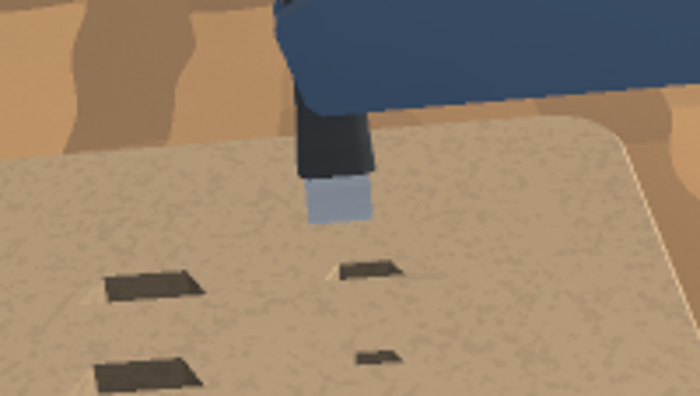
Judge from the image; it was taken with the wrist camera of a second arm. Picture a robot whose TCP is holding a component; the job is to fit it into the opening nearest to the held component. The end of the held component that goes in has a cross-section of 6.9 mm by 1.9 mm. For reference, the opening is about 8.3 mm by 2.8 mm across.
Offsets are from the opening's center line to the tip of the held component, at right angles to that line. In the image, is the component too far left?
Yes
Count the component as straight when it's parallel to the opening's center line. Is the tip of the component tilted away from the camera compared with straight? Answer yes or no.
no
